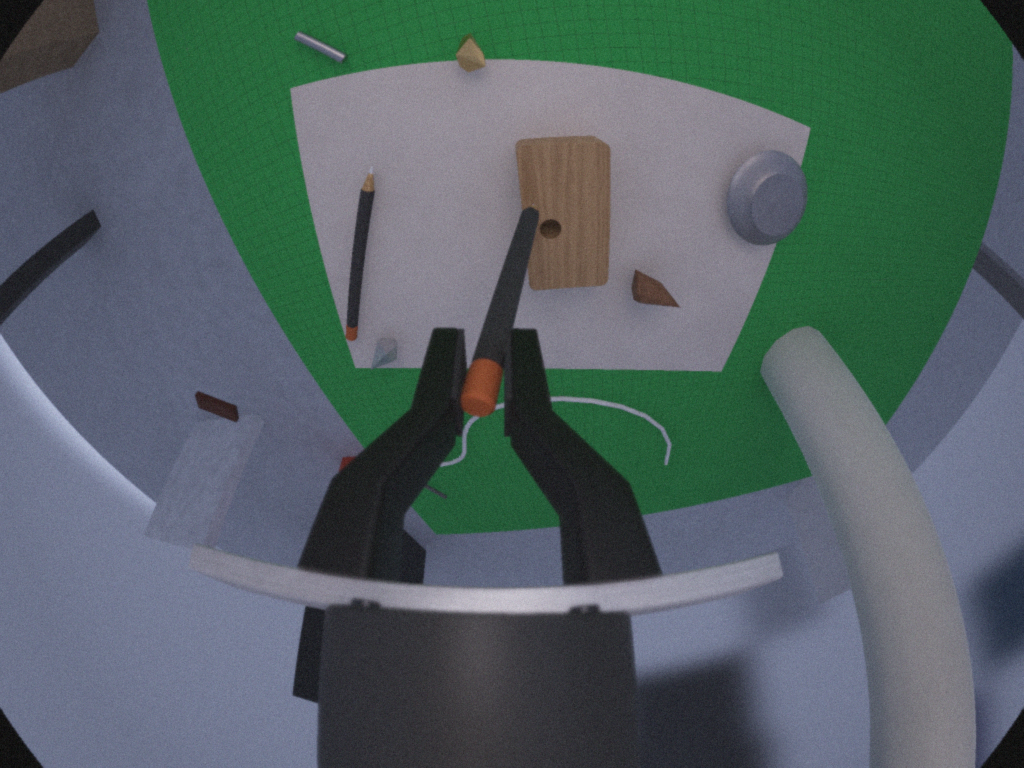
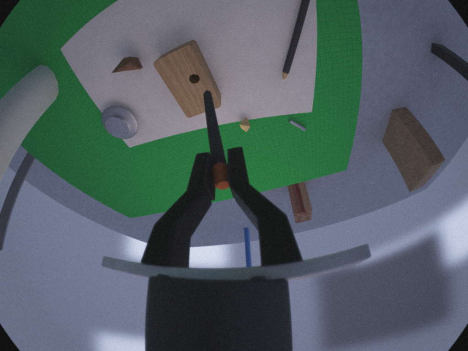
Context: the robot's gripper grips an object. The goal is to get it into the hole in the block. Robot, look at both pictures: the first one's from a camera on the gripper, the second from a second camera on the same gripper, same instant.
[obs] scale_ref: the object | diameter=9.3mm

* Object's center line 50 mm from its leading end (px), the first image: (521, 247)
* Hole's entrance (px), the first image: (550, 229)
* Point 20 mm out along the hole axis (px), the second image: (191, 86)
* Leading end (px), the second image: (206, 89)
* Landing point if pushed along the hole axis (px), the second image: (207, 87)

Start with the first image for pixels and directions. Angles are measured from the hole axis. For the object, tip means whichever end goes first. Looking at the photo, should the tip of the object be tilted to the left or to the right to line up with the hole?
To the left.
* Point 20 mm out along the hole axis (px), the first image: (554, 243)
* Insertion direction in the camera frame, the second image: [-0.04, -0.82, 0.57]
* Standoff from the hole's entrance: 4.3 mm

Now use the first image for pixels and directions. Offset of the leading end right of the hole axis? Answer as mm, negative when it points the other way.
-5.8
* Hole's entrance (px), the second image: (194, 78)
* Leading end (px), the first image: (533, 204)
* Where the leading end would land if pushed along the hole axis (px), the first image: (533, 202)
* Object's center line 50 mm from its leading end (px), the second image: (210, 109)

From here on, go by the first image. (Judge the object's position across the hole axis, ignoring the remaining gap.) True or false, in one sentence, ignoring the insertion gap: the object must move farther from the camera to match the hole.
True, it must move farther from the camera.

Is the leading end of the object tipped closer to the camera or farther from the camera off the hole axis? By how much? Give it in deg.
0°
